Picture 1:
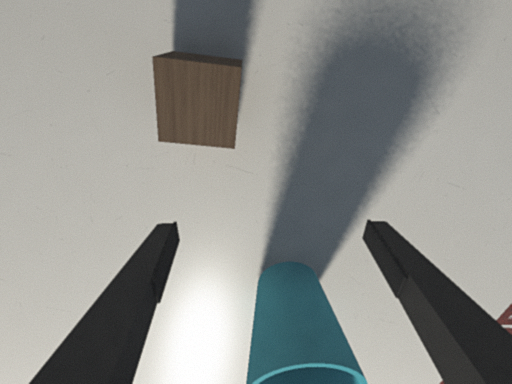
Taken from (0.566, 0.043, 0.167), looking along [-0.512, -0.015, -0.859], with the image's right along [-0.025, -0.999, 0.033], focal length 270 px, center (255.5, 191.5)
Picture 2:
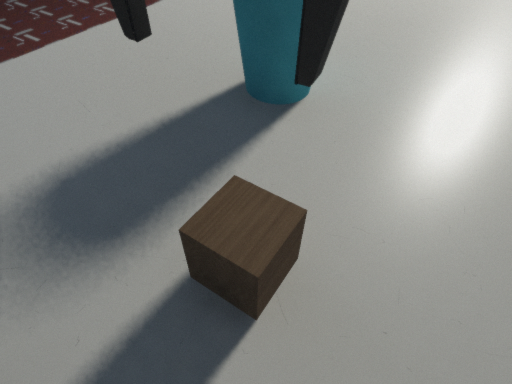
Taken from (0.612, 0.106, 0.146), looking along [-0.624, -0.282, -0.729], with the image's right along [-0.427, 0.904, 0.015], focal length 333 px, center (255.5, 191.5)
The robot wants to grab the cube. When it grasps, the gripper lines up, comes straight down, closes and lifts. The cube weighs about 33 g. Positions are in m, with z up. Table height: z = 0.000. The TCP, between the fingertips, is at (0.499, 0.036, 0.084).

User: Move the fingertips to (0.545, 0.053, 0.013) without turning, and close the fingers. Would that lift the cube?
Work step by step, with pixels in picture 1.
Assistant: Open fingertips: (159, 78) and (297, 79)
Their height above the table: 0.013 m
Way in: clear.
The fingers overlap it by 0.025 m from their tips.
Width at the pads: 0.039 m
Once gripped, the pads press on it about 10° from head-on.
Weight: about 33 g
Center of mass: (202, 98), 0.009 m horizontally from the middle of where it's gripped
The pads can hold that.
Answer: Yes.
